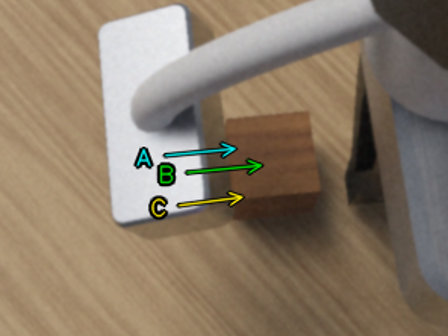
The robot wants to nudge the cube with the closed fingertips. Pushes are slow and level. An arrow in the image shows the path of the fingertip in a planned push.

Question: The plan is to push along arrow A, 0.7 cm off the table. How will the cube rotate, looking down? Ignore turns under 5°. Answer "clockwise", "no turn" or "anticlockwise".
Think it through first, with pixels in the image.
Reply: The push goes from (165, 155) to (234, 148).
In the image, it goes mostly right.
The center of mass is at (269, 166). Projected to the push's height, it's at (268, 173).
The push's line passes above the center of mass.
Pushing right, above the center of mass, turns it clockwise.
Answer: clockwise
